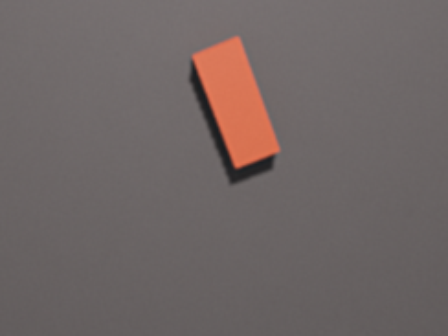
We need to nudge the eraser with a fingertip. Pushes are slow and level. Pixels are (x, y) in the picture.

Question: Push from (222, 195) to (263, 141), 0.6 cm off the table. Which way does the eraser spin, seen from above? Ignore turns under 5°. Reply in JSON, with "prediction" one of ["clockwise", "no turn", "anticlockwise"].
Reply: {"prediction": "anticlockwise"}
